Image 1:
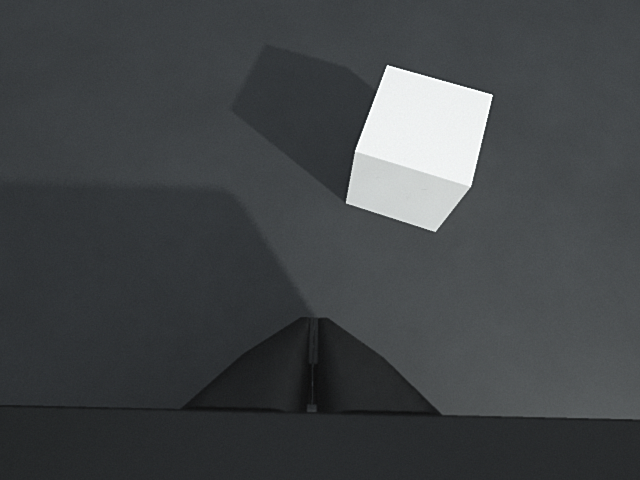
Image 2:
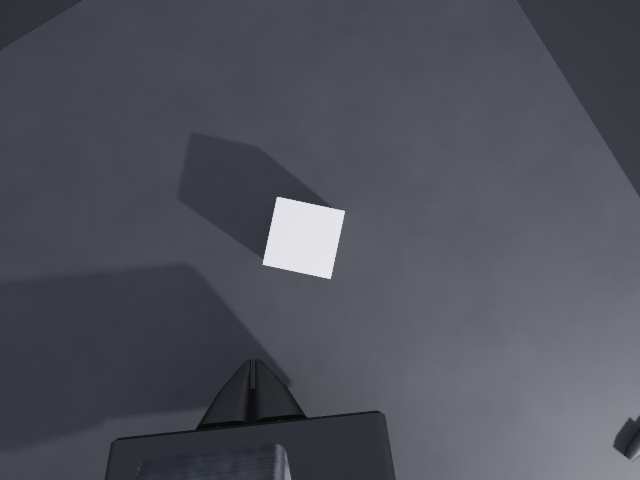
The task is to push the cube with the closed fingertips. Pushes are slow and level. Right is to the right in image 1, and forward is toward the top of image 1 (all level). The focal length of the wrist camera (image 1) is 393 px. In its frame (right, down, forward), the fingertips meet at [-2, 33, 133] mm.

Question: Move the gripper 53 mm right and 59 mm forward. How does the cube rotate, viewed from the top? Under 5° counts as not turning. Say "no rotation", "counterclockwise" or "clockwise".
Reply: counterclockwise

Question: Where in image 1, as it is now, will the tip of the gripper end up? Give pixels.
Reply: [448, 184]

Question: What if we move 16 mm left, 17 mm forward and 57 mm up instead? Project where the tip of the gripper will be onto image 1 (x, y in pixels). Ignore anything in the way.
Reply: [242, 226]

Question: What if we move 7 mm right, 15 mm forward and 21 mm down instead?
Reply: [331, 305]

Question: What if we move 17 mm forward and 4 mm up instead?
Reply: [314, 283]
